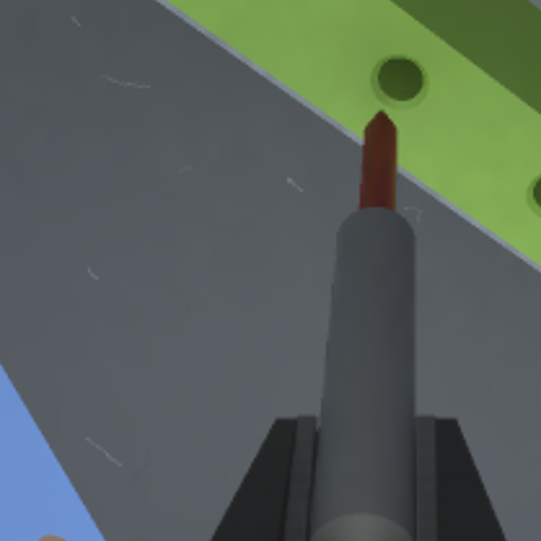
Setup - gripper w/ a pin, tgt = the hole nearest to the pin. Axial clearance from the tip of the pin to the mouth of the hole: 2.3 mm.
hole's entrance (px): (399, 82)
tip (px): (381, 111)
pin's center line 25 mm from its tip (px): (378, 189)
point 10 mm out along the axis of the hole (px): (389, 113)
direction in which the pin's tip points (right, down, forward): [0.00, -0.66, 0.75]
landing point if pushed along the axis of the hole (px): (384, 104)
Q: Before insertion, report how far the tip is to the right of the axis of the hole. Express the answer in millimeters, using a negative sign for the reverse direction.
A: -1
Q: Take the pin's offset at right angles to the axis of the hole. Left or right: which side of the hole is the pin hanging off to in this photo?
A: left
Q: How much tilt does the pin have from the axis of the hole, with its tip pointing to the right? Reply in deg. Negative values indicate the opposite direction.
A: -7
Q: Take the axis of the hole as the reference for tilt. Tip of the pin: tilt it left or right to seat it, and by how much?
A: Right by 7°
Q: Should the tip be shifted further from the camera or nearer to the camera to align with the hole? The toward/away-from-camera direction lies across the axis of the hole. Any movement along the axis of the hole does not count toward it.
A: nearer
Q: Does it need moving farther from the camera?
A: No.
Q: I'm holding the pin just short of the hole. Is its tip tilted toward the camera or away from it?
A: Away from the camera.
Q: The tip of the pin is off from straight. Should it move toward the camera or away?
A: toward
